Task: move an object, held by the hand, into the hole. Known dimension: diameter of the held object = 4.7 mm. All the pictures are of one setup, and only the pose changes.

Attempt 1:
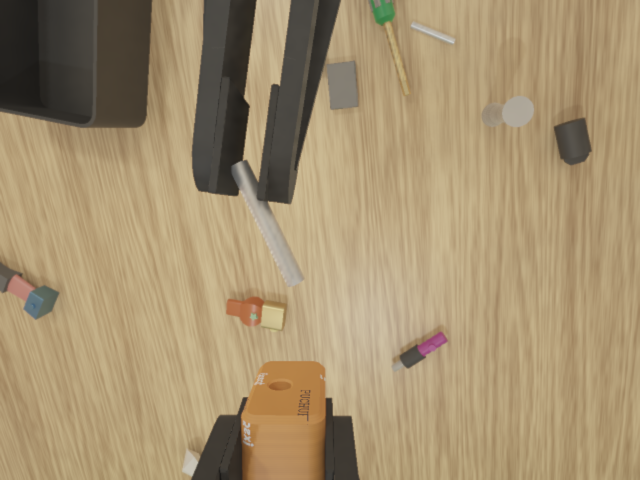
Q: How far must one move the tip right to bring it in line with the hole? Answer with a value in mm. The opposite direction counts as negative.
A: -4.1

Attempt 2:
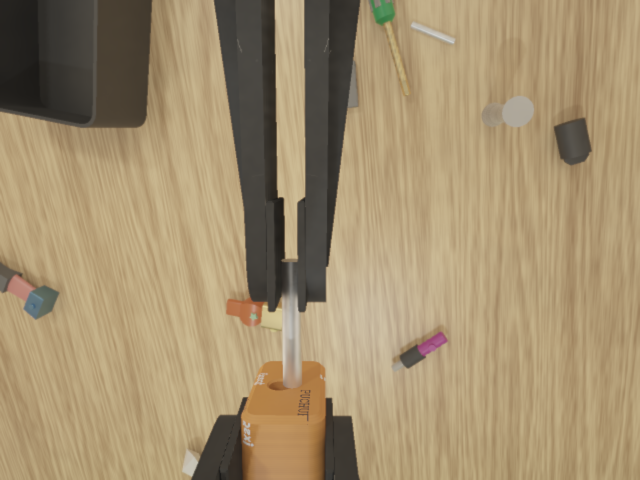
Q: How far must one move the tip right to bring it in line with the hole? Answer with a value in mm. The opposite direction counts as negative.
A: -3.1

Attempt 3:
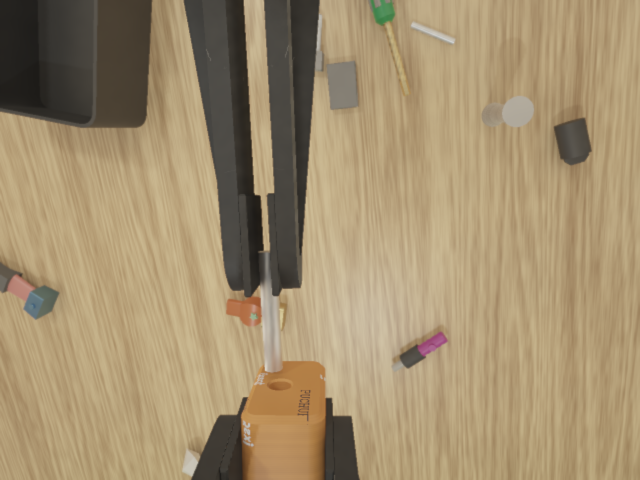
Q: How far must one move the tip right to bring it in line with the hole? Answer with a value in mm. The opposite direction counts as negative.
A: 1.6

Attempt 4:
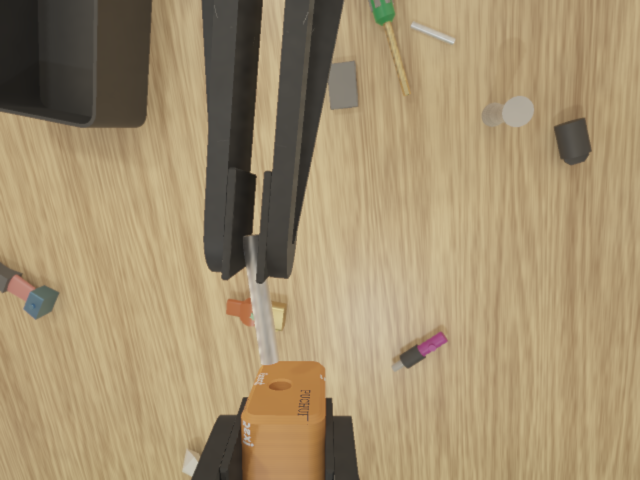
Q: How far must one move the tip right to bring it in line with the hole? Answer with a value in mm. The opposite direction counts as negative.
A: 2.4

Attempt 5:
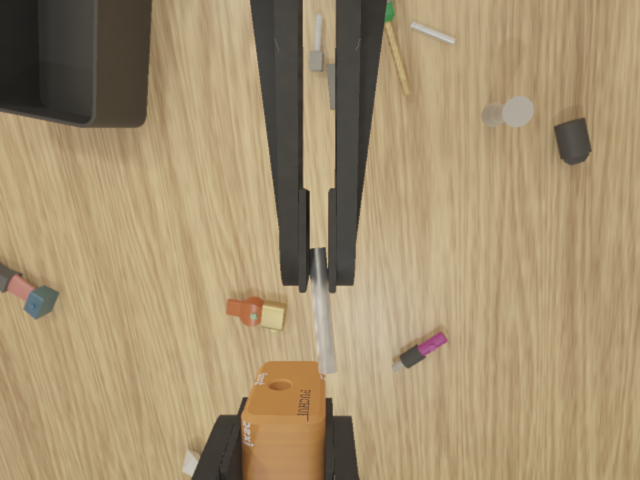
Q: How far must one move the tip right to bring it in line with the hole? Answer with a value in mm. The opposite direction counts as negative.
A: -12.0

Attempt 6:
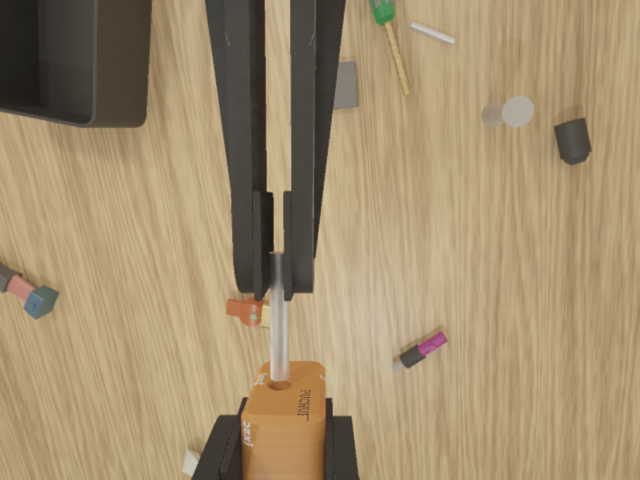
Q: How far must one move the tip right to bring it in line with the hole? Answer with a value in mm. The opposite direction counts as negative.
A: 0.0

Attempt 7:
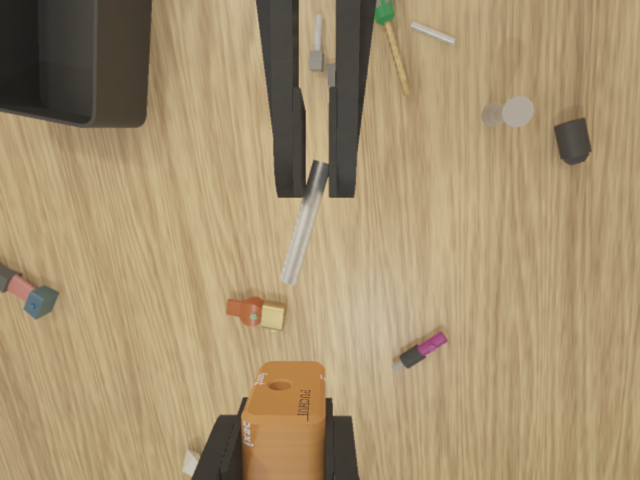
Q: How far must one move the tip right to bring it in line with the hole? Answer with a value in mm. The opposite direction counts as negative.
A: -2.3
